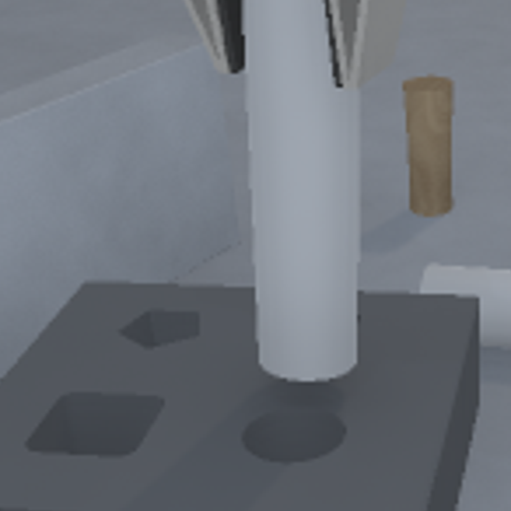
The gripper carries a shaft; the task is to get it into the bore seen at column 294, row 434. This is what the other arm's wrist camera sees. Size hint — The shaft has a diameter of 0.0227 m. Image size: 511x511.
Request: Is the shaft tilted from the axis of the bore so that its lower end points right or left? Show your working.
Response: Lower end at (308, 358)
50 mm back along its center line: (303, 139)
If it were straight, that would be at (287, 143)
The difference has a component of 17.1 px right
At about 4.85 px/mm, that's 17.1 / 4.85 = 3.5 mm
Its top leans asin(3.5 / 50) = 4° that way, so its lower end points left
Answer: Left
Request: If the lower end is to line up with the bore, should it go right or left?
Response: Left
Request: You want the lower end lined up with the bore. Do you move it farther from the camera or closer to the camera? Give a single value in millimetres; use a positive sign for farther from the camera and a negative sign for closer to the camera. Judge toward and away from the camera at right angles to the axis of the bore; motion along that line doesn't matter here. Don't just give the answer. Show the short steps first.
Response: Lower end at (308, 358), bore at (294, 434)
Gap along the axis ≈ 7.8 mm
Pushed straight in, it lands at (311, 388)
Its miss has a component of 44.2 px farther from the camera
Scale that way ≈ 2.26 px/mm
Offset = 44.2 / 2.26 = 19.6 mm
Answer: -19.6
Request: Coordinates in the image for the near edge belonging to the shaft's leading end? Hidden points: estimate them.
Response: (311, 380)
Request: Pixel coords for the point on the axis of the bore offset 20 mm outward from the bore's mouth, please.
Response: (285, 353)
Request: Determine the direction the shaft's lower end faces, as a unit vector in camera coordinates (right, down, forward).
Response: [-0.03, 0.83, 0.56]
